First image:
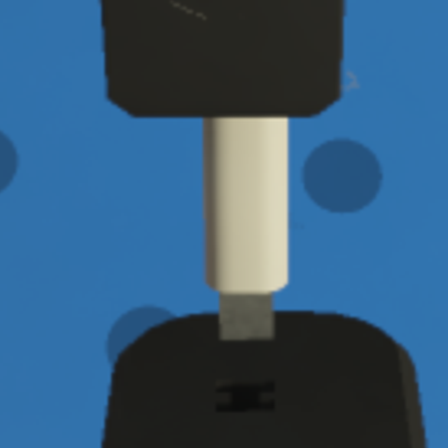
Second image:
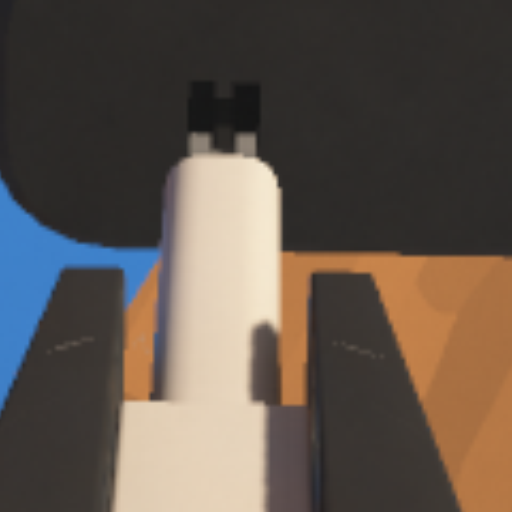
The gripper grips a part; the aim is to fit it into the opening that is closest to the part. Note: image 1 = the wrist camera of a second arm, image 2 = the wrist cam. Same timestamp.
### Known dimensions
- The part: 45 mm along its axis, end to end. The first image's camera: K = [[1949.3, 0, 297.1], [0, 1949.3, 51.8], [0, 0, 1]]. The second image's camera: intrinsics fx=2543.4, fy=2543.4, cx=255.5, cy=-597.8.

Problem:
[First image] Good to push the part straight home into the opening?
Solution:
Yes. It's lined up and straight, so guide it straight in.

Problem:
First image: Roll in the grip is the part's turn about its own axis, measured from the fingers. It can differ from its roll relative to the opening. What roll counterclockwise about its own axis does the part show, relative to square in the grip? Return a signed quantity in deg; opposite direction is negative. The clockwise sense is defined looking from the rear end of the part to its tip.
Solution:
0
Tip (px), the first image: (246, 327)
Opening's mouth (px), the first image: (245, 395)
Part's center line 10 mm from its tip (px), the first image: (245, 205)
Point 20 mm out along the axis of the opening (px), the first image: (243, 153)
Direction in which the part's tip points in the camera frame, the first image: [0.00, 0.94, 0.34]
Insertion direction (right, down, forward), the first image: [0.00, 0.94, 0.35]
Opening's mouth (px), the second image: (224, 114)
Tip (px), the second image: (222, 161)
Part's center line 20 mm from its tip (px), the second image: (216, 362)
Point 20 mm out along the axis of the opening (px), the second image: (219, 300)
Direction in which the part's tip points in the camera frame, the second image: [0.00, -0.24, 0.97]
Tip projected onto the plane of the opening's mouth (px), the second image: (224, 111)
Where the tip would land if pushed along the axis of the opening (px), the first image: (247, 395)
